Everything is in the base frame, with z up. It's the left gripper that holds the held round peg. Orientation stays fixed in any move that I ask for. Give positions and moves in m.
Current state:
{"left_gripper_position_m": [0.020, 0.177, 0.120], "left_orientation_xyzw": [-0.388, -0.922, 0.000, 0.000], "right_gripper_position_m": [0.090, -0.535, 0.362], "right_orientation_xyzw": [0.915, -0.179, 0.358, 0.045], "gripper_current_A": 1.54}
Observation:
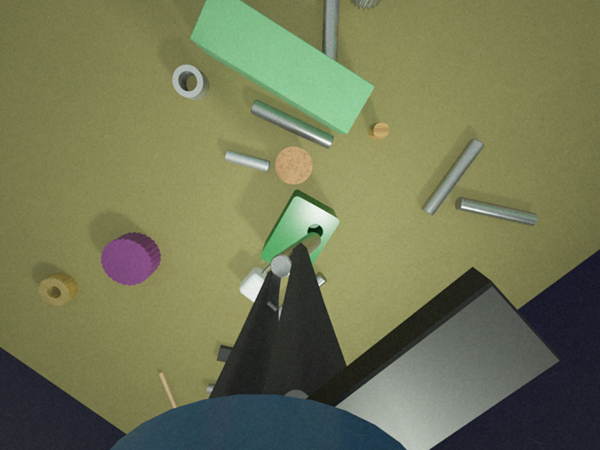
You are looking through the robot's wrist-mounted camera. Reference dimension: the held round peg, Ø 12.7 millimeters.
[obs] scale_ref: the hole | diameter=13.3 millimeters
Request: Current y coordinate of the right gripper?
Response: -0.535 m

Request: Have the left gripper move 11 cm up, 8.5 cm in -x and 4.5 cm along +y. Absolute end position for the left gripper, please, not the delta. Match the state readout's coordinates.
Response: [-0.065, 0.222, 0.230]
